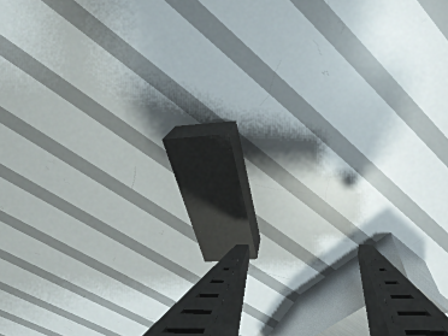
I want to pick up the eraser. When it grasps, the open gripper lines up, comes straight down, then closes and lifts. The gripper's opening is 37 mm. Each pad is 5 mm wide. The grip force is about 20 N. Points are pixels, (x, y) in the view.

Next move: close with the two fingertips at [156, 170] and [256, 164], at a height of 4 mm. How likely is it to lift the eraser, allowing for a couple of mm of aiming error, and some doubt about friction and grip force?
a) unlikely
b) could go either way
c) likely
c
